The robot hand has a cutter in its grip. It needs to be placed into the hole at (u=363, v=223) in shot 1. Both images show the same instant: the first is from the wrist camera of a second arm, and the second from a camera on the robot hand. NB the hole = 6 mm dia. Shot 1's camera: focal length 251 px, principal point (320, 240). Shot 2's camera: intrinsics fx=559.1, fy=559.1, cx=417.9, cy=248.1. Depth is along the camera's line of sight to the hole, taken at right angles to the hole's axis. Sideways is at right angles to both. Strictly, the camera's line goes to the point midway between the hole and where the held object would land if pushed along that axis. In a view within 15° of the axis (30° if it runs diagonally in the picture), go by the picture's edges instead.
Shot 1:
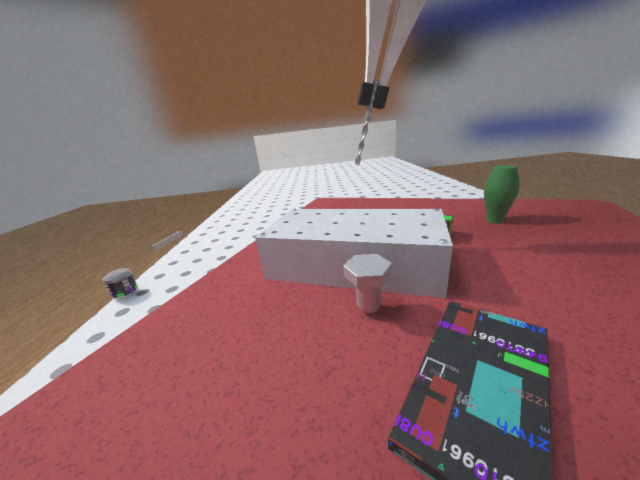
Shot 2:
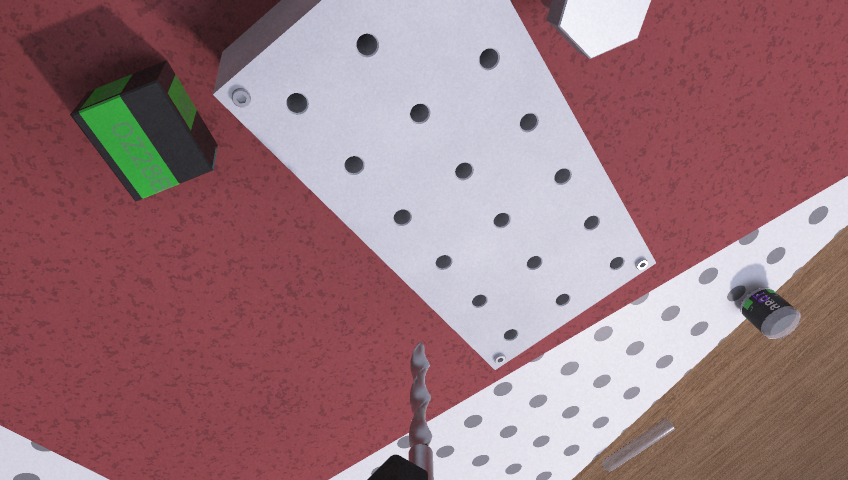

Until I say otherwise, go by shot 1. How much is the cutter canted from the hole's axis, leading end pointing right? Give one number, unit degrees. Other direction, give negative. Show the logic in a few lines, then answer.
Leading end at (356, 165)
50 mm back along its center line: (369, 110)
If it were straight, that would be at (354, 110)
The difference has a component of 15.0 px right
At about 1.09 px/mm, that's 15.0 / 1.09 = 13.8 mm
Its back end leans asin(13.8 / 50) = 16° that way, so its leading end points left
Answer: -16

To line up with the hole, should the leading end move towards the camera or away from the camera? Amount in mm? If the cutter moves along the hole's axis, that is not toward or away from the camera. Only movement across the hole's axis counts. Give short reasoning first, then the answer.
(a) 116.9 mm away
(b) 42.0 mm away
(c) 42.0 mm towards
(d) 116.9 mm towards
Shot 1: leading end at (356, 165), hole at (363, 223)
Shot 2: leading end at (420, 349), hole at (464, 171)
Let g be the gap along the axis, d the offset away from shot 1's camera, and s the offset to the right in shot 1
s ≈ -3.7 mm
In shot 1 it looks 59.3 mm out along the axis: 0.93 g + 0.36 d = 59.3
In shot 2 it looks -39.8 mm across the axis (right is positive): -0.97 d - 0.25 s = -39.8
Solving: g = 47.5 mm, d = 42.0 mm
Answer: c

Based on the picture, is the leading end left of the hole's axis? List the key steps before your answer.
Leading end at (356, 165), hole at (363, 223)
Gap along the axis ≈ 47.3 mm
Pushed straight in, it lands at (358, 209)
Its miss has a component of 3.7 px left
Scale that way ≈ 1.0 px/mm
Offset = 3.7 / 1.0 = 3.7 mm
Answer: yes

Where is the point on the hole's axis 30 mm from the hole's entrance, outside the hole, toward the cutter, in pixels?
(362, 191)

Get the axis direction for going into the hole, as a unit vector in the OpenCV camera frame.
[0.10, 0.91, 0.41]

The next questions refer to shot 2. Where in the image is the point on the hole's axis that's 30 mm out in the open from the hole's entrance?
(493, 215)

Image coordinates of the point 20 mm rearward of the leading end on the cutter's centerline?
(420, 393)

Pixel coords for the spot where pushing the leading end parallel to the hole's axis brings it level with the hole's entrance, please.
(391, 260)

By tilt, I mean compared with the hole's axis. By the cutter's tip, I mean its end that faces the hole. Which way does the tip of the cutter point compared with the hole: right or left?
Right
